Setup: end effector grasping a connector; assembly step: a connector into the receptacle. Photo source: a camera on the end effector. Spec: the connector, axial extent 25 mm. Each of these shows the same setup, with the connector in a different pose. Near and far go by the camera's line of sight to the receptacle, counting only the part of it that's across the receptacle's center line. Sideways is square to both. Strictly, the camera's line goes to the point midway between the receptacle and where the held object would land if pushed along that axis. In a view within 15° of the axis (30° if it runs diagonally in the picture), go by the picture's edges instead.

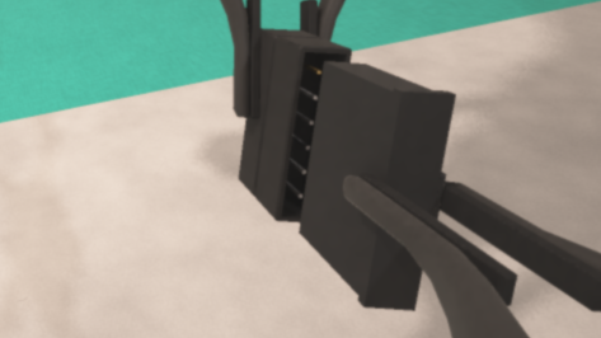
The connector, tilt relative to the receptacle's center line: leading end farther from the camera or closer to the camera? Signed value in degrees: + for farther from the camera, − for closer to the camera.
0
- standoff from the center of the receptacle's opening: 7.2 mm

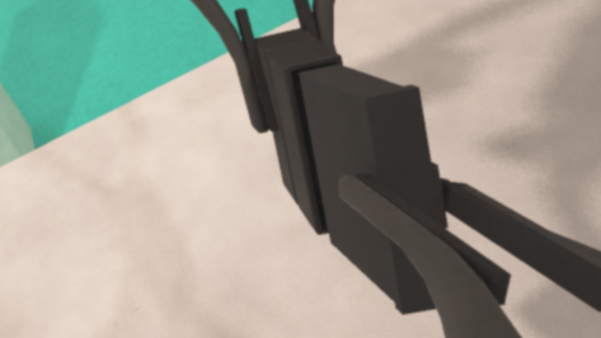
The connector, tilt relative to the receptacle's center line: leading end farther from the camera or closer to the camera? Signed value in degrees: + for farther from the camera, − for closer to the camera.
+2
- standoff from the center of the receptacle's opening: 2.7 mm

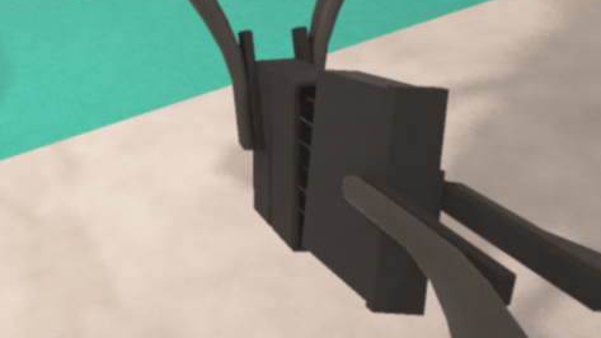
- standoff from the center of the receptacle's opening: 9.1 mm

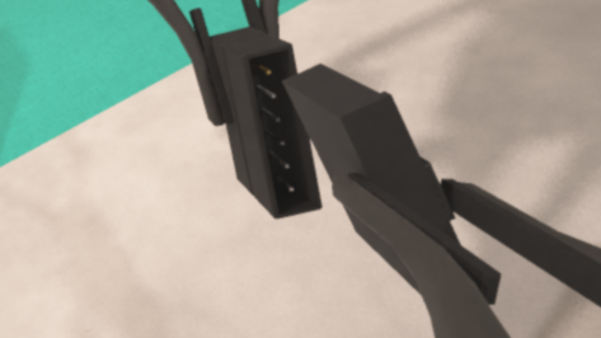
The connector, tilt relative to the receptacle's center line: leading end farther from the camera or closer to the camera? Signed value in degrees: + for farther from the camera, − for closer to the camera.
+2
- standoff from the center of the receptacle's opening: 10.9 mm

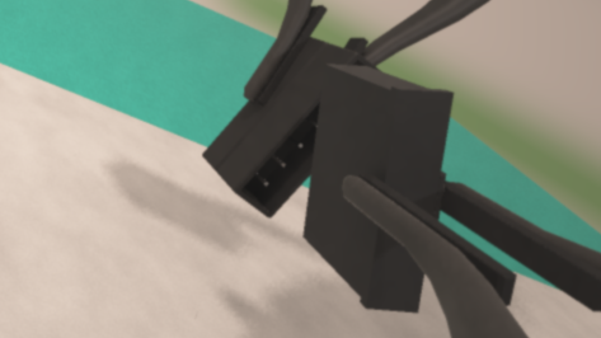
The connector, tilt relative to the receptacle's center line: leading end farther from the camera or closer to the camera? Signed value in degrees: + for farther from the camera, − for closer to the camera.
+2
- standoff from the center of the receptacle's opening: 8.6 mm

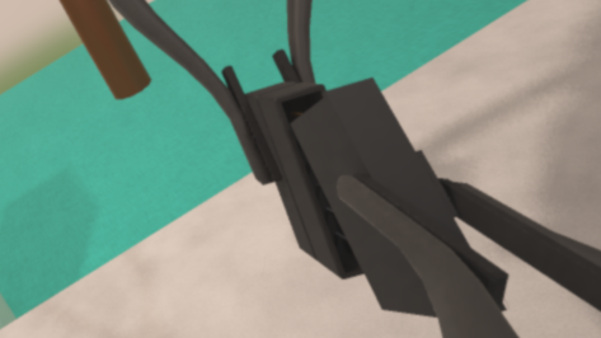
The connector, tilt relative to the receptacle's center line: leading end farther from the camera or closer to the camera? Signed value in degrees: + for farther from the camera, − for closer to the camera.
+11
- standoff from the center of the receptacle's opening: 7.6 mm

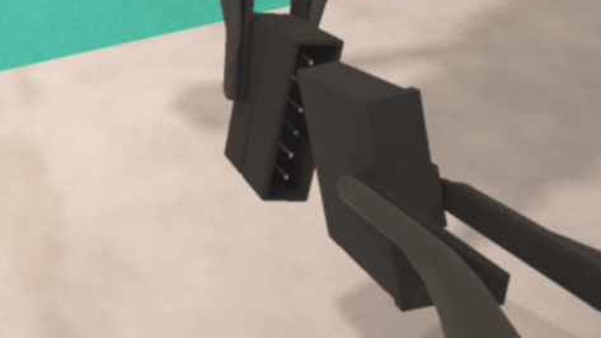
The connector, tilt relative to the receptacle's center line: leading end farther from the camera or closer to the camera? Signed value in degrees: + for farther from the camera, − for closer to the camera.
+7
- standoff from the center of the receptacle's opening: 12.2 mm

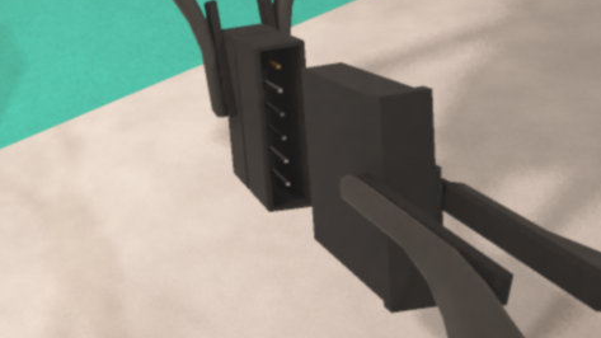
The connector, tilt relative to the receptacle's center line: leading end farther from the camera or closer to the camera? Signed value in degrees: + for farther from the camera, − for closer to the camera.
-2
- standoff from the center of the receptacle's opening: 13.4 mm
